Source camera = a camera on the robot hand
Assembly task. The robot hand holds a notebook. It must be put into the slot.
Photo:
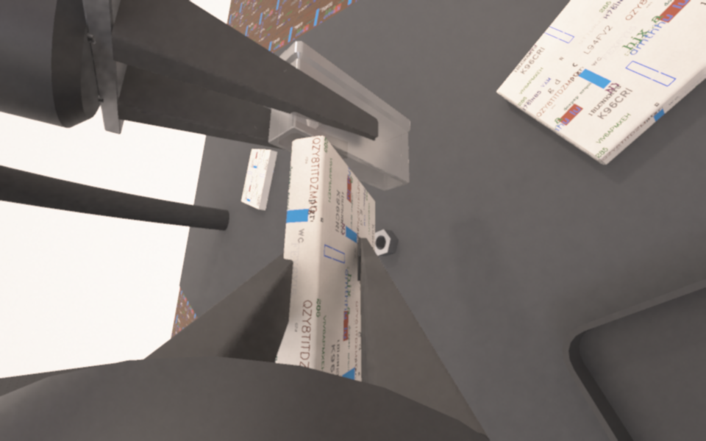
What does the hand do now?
Turn the notebook 26.7 deg anticlockwise, as seen from its back end. Shift the notebook 2 mm to the right and 14 mm away from the viewer. Then push it straight in.
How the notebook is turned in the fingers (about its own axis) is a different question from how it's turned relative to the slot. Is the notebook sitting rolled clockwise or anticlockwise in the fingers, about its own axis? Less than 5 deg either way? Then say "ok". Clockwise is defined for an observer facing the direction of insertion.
anticlockwise
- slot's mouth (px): (348, 165)
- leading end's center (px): (343, 177)
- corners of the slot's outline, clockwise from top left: (275, 142), (294, 131), (403, 183), (384, 189)
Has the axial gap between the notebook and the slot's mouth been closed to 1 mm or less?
no
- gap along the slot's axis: 12 mm
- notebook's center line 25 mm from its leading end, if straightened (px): (341, 232)
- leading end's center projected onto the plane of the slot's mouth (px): (343, 153)
